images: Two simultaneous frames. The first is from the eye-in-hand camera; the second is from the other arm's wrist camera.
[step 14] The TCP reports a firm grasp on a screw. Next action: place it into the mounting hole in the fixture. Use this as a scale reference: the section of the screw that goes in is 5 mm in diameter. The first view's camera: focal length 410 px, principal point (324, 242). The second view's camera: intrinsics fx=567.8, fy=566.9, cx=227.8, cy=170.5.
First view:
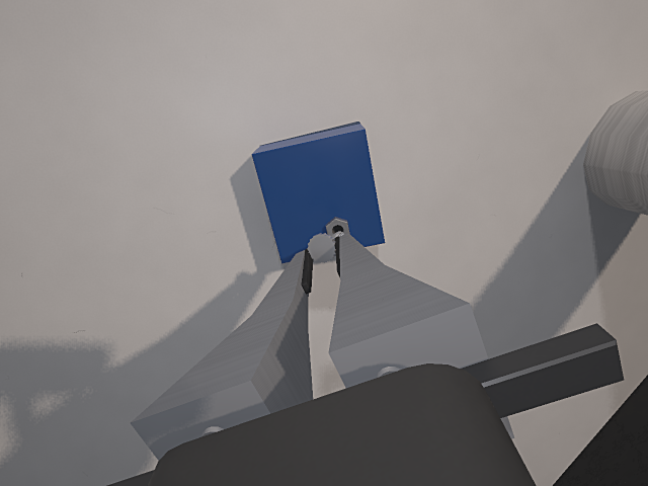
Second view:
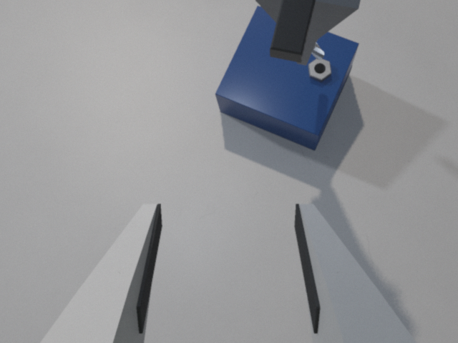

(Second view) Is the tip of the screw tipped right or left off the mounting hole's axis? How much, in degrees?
right, 16.0°
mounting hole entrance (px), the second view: (319, 68)
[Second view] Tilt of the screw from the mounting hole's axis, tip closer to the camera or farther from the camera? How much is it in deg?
farther, 10.6°
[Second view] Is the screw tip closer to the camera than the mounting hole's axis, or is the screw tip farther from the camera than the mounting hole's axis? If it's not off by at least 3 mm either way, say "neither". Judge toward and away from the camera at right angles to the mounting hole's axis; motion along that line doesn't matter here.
neither
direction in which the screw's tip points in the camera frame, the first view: [0.28, -0.17, 0.95]
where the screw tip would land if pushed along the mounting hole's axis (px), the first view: (339, 227)
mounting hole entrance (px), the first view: (337, 230)
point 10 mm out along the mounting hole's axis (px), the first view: (338, 237)
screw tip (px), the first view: (340, 236)
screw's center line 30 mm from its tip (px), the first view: (322, 247)
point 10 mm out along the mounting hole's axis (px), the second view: (321, 60)
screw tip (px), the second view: (319, 55)
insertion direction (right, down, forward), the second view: [0.08, 0.22, 0.97]
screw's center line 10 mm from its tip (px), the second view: (314, 49)
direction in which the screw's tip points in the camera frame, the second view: [0.38, 0.09, 0.92]
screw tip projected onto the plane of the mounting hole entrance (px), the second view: (317, 65)
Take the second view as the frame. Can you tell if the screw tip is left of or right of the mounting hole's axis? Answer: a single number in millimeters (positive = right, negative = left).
-1.4
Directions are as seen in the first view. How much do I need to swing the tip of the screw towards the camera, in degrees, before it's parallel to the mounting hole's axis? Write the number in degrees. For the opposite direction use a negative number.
12.2
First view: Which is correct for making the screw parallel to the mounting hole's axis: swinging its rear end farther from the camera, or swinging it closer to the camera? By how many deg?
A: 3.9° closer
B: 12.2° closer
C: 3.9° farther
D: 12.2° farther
D
